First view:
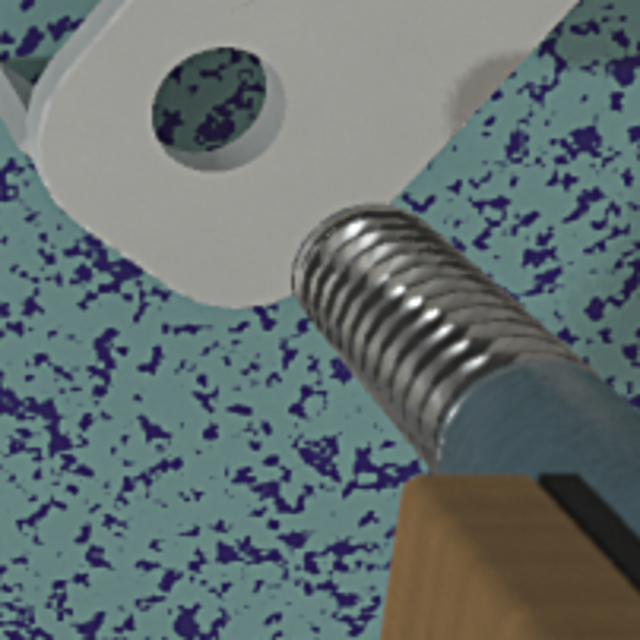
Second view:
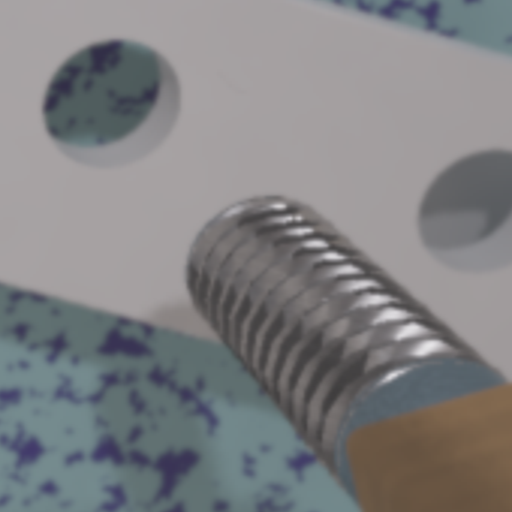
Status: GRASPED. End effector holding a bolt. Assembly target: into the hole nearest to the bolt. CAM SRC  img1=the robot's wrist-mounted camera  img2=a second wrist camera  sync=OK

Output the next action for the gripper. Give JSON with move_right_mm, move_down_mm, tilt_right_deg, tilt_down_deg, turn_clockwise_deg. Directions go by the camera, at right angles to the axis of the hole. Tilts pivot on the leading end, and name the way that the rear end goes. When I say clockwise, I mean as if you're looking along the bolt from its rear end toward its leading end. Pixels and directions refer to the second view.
{"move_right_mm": 0.5, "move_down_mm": 0.0, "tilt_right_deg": 0, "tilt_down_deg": 0, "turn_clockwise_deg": 0}
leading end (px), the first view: (364, 268)
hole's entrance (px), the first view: (218, 110)
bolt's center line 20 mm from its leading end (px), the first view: (511, 421)
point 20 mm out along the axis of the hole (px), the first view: (303, 197)
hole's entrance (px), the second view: (111, 104)
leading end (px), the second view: (259, 264)
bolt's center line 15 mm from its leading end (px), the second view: (367, 376)
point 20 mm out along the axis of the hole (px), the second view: (199, 195)
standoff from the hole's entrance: 31.7 mm
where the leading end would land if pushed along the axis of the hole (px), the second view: (107, 104)
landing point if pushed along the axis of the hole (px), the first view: (216, 114)
